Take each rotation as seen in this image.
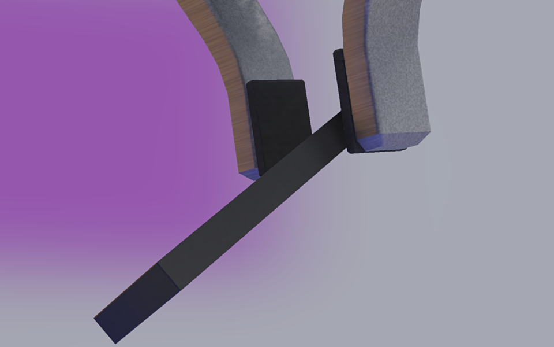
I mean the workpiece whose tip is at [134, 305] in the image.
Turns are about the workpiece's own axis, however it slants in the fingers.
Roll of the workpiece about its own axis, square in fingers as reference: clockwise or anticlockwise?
anticlockwise
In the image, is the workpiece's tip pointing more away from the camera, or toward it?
toward
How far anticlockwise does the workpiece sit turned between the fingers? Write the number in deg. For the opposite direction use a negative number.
16
